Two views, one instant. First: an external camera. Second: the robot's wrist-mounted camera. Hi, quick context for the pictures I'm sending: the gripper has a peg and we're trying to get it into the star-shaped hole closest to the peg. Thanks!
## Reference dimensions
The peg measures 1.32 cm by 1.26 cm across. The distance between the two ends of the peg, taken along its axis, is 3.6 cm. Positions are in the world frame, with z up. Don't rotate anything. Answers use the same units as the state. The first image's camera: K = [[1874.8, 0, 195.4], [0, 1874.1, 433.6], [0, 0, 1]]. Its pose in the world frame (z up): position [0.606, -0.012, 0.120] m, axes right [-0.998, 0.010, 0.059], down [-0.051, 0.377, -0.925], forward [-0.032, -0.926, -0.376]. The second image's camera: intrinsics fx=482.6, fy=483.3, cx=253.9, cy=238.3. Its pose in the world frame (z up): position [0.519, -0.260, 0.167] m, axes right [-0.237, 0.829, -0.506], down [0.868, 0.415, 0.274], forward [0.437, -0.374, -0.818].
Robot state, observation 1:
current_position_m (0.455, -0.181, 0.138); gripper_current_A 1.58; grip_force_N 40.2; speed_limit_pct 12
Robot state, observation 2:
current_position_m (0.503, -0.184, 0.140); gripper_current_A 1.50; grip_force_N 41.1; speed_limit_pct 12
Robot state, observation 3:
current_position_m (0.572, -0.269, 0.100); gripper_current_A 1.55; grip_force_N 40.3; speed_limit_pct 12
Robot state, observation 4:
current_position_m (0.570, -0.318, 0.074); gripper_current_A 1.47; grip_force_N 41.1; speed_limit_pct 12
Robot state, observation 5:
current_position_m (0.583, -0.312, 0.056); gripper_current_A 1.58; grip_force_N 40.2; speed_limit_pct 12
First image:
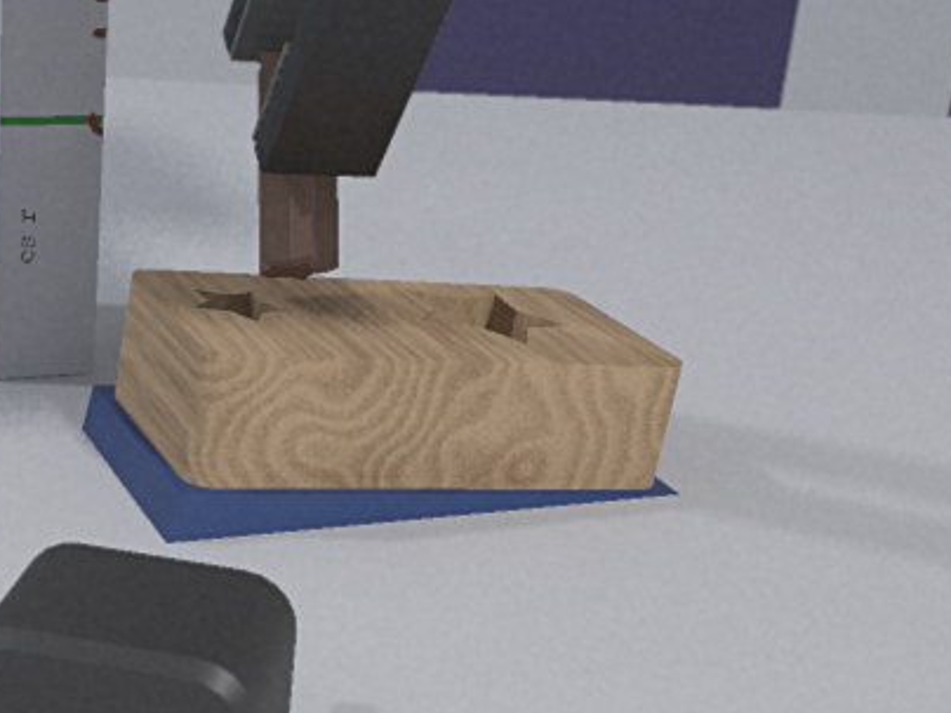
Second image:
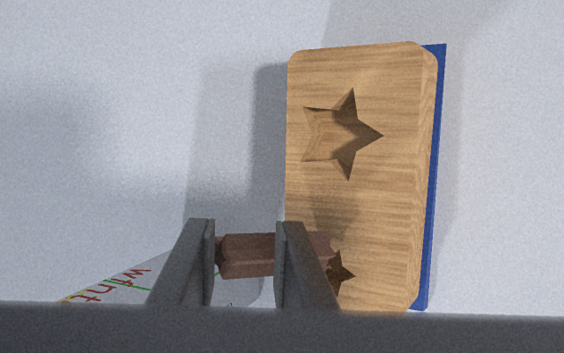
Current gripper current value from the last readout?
1.58 A

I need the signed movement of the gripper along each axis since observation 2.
(0.080, -0.128, -0.084)

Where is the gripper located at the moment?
(0.583, -0.312, 0.056)
